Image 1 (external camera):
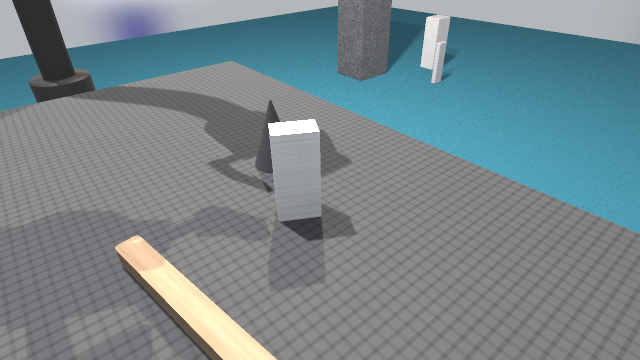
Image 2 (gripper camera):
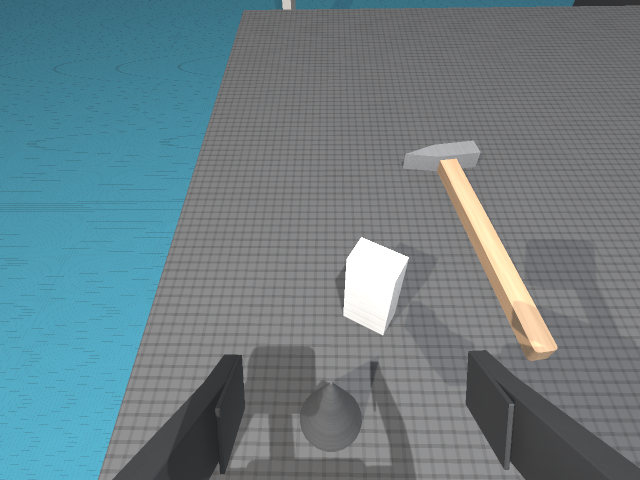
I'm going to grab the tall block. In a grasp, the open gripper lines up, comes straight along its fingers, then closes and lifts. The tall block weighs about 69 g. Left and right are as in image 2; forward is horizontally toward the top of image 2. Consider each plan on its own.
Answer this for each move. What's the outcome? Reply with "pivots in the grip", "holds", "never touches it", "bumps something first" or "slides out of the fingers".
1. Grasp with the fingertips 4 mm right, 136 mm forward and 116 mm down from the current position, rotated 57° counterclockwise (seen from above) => holds
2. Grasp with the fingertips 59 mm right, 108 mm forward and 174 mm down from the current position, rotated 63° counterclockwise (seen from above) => never touches it
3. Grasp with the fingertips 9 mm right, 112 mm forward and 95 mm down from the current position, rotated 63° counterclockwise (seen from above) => slides out of the fingers
